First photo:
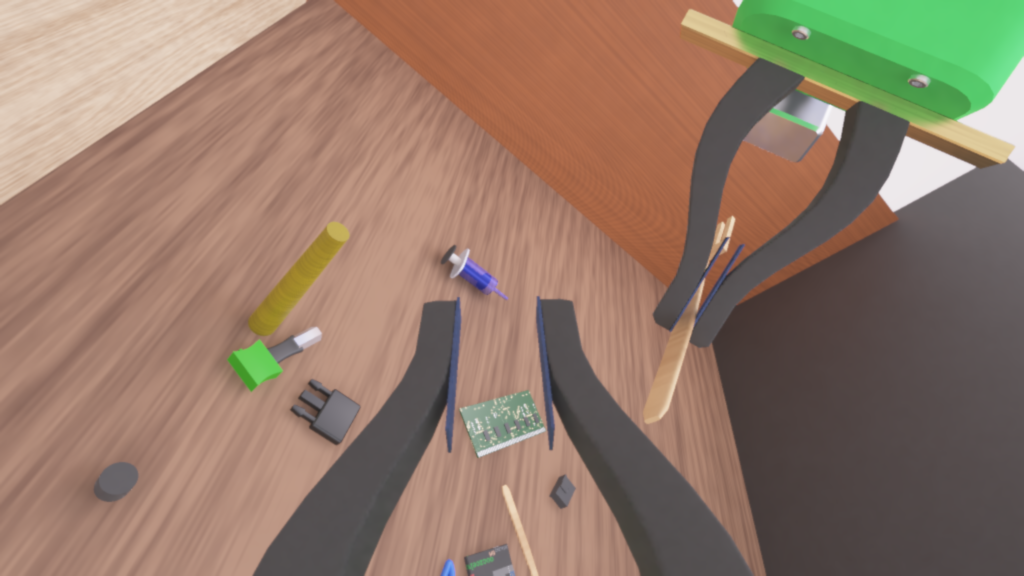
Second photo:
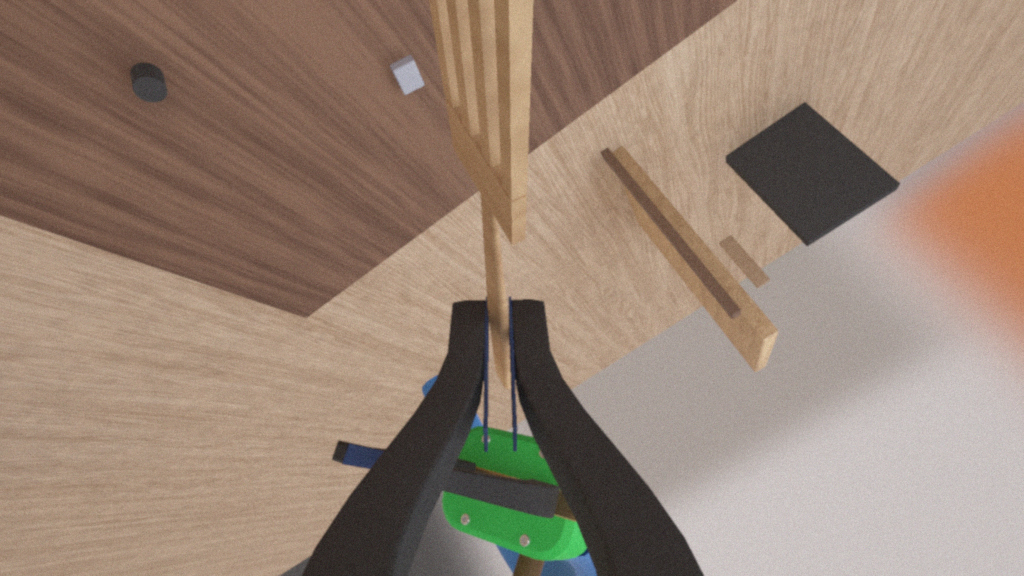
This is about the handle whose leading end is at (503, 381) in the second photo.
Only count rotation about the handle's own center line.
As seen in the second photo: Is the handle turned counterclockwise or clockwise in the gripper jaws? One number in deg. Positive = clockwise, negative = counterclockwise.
-26
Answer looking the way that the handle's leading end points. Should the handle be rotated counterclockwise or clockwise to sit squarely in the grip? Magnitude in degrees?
Clockwise, 26°
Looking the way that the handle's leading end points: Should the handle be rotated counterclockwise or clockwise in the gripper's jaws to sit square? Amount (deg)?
Clockwise, 26°
